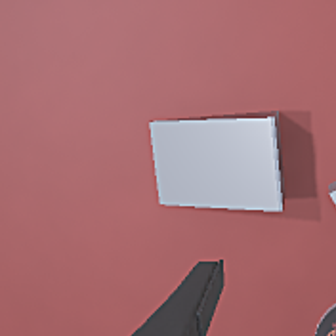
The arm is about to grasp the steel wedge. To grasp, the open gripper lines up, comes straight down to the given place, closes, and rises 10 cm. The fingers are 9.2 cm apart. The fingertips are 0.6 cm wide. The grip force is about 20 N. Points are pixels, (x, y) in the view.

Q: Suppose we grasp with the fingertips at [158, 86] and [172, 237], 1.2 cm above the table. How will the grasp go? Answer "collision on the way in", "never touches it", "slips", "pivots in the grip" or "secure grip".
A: never touches it
